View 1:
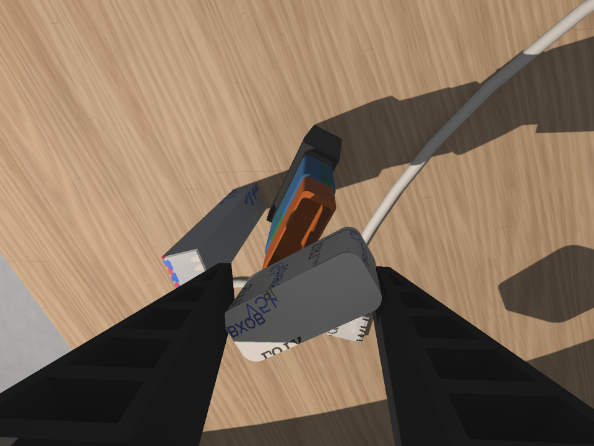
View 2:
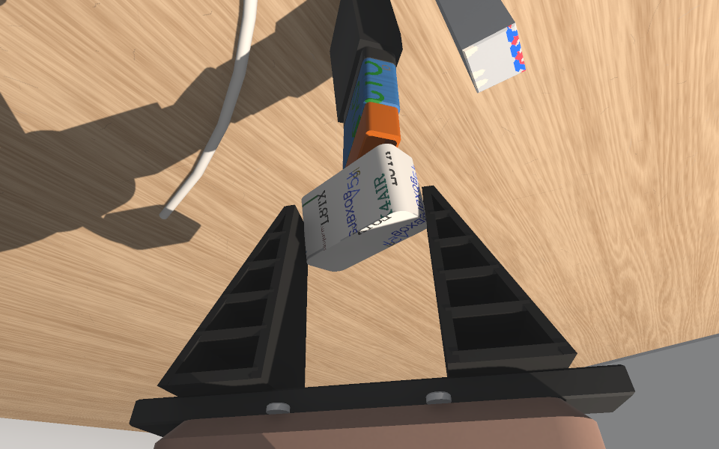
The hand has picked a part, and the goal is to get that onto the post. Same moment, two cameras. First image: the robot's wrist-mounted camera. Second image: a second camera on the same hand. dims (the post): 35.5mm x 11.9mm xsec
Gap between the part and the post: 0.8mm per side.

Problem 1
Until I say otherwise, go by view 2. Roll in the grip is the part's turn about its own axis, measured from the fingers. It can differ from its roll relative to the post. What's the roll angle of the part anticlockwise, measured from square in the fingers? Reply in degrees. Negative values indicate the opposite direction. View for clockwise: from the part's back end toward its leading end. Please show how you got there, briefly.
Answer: Across its leading end, its midline runs from [314, 207] to [402, 150]
Square in the fingers, that would run from [297, 194] to [413, 167]
So it's rolled about 31° anticlockwise
Answer: 31
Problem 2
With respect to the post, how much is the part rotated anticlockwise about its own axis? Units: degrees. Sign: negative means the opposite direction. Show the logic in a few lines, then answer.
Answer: Across its leading end, its midline runs from [314, 207] to [402, 150]
Matched to the post, that would run from [341, 212] to [371, 141]
So it's rolled about 33° clockwise
Answer: -33
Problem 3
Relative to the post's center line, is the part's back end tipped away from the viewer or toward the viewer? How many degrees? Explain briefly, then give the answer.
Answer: Leading end at [354, 181]
20 mm back along its center line: [363, 234]
If it were straight, that would be at [354, 229]
The difference has a component of 6.0 px away from the viewer
At about 1.97 px/mm, that's 6.0 / 1.97 = 3.0 mm
Its back end leans asin(3.0 / 20) = 9° that way, so its leading end points toward the viewer
Answer: Away, 9°
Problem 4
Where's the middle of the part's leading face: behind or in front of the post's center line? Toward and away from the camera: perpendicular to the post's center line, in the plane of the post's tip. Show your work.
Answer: View 2: leading end at [354, 181], post at [370, 171]
View 1: leading end at [309, 273], post at [296, 242]
Let g be the gap along the axis, d the offset away from view 2's camera, and s the offset to the right in view 2
s ≈ -5.3 mm
In view 2 it looks 3.1 mm out along the axis: 0.7 g + 0.71 d + 0.02 s = 3.1
In view 1 it looks 9.2 mm out along the axis: 0.47 g - 0.88 d - 0.08 s = 9.2
Solving: g = 9.5 mm, d = -4.9 mm
Answer: In front
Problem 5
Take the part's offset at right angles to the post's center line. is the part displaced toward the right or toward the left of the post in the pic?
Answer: toward the left
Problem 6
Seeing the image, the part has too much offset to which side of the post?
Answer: The left
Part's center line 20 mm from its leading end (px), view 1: [300, 303]
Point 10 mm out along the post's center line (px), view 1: [295, 258]
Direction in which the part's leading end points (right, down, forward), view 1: [0.15, -0.25, 0.96]
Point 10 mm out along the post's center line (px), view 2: [370, 192]
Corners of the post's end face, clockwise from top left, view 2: [367, 129], [402, 136], [372, 205], [342, 200]
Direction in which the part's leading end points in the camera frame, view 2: [-0.14, -0.86, 0.48]
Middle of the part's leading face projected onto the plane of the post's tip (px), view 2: [354, 161]
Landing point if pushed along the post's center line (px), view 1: [309, 258]
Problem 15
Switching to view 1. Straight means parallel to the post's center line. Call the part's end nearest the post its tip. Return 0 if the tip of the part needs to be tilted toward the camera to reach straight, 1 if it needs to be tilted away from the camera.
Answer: 0
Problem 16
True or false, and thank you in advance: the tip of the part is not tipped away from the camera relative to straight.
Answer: False
